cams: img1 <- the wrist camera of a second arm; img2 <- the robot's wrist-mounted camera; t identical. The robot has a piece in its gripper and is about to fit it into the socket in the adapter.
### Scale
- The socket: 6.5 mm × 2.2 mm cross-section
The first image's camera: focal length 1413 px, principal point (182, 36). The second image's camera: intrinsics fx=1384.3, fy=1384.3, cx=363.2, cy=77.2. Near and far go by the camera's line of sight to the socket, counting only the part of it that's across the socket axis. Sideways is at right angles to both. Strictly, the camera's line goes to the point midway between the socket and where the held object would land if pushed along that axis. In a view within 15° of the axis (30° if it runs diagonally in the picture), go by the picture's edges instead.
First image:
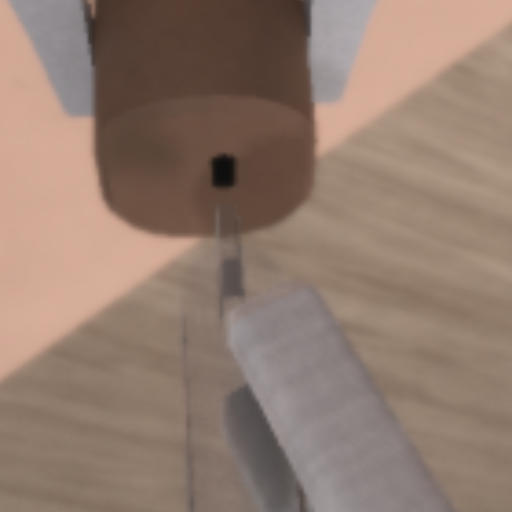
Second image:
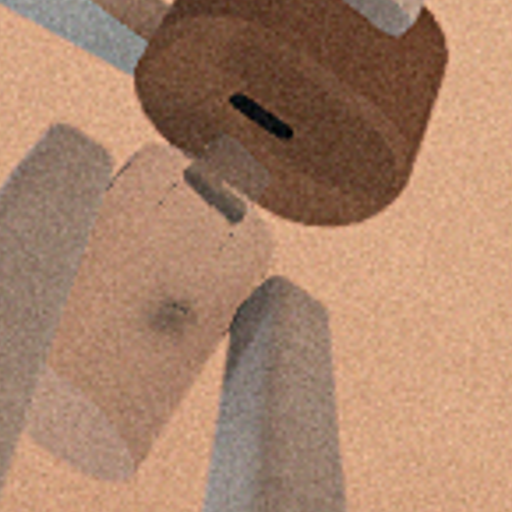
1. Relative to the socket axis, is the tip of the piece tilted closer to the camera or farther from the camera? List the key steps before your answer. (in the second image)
If it were straight, the piece would be seen about 50° from end-on
It's seen about 47° from end-on
Its tail end leans 50 - 47 = 3° closer to the camera, so its tip points farther from the camera
Final answer: farther
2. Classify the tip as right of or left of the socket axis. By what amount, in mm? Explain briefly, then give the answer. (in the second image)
Tip at (243, 157), socket at (261, 117)
Gap along the axis ≈ 5.0 mm
Pushed straight in, it lands at (261, 117)
Its miss has a component of 0.0 px right
Scale that way ≈ 11.45 px/mm
Offset = 0.0 / 11.45 = 0.0 mm
Final answer: 0.0 mm
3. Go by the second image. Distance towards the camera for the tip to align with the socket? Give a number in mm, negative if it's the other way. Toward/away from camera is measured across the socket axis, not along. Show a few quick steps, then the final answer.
The second image: tip at (243, 157), socket at (261, 117)
The first image: tip at (226, 223), socket at (223, 171)
Let g be the gap along the axis, d the offset away from the second image's camera, and s the offset to the right in the second image
s ≈ 0.0 mm
In the second image it looks 3.7 mm out along the axis: 0.74 g + 0.67 d = 3.7
In the first image it looks 0.0 mm across the axis (right is positive): -0.97 d + 0.25 s = 0.0
Solving: g = 5.0 mm, d = 0.0 mm
Final answer: 0.0
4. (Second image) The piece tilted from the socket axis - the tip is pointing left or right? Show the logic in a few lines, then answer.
Tip at (243, 157)
20 mm back along its center line: (122, 316)
If it were straight, that would be at (156, 342)
The difference has a component of 41.1 px left
At about 13.48 px/mm, that's 41.1 / 13.48 = 3.0 mm
Its tail end leans asin(3.0 / 20) = 9° that way, so its tip points right
Final answer: right
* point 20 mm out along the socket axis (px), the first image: (237, 393)
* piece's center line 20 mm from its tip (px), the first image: (242, 440)
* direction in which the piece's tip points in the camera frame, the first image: [-0.04, -0.74, 0.67]
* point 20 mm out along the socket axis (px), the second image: (180, 291)
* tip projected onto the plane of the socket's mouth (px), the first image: (223, 171)
